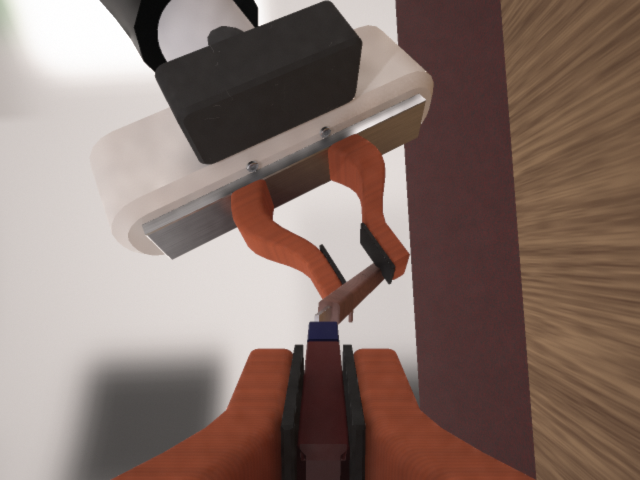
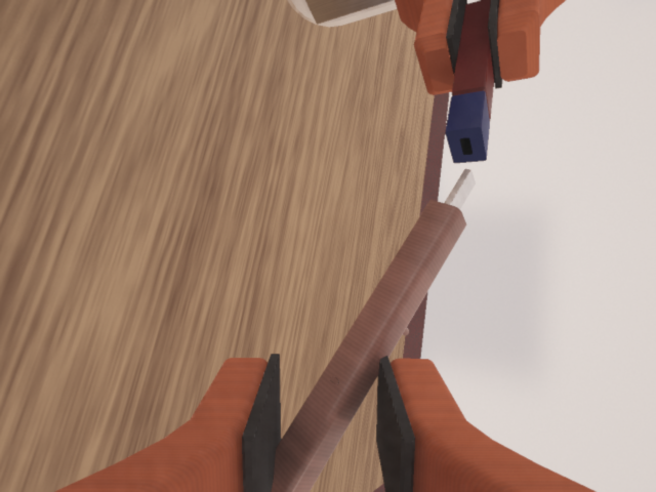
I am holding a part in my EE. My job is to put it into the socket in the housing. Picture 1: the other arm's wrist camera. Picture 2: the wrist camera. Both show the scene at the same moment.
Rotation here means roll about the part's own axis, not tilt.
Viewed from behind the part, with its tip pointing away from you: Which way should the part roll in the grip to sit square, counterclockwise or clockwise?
Clockwise
